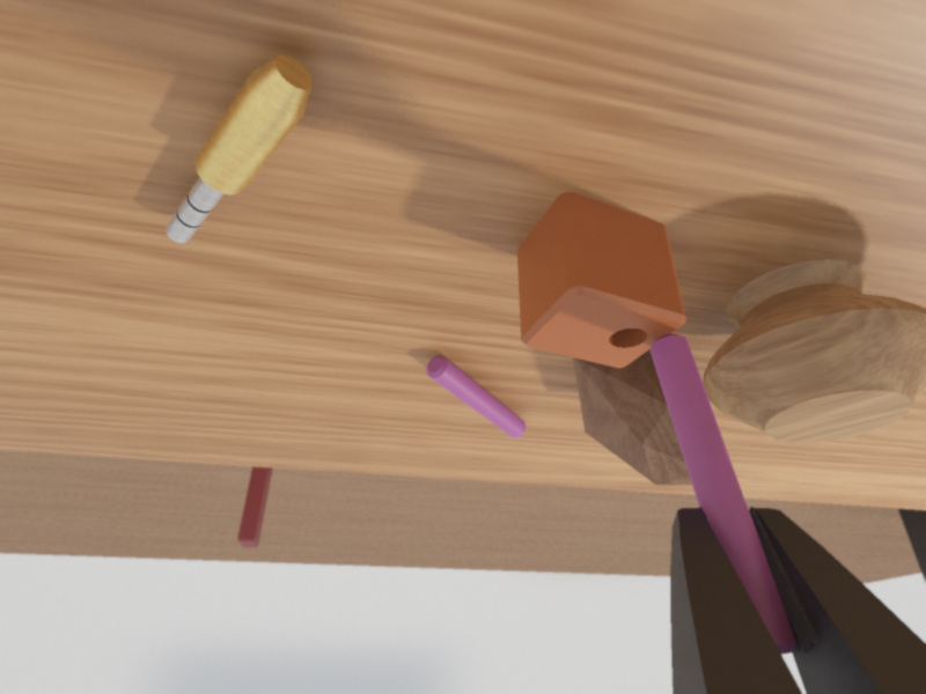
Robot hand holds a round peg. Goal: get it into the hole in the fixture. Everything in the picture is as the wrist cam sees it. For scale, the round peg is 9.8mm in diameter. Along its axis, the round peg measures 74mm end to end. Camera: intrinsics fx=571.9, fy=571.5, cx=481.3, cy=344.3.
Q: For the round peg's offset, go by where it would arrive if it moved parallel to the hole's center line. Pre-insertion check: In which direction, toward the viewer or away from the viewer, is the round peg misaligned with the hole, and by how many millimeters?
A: Away from the viewer, 3.8 mm

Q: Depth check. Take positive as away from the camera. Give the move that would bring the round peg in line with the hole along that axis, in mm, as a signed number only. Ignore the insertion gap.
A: -3.8

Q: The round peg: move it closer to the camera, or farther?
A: Closer

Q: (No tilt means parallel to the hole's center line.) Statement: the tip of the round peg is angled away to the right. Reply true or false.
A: false

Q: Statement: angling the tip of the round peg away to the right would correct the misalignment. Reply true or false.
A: true

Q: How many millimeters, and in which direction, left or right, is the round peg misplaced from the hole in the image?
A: 9.7 mm, right

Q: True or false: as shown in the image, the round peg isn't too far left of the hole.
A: True
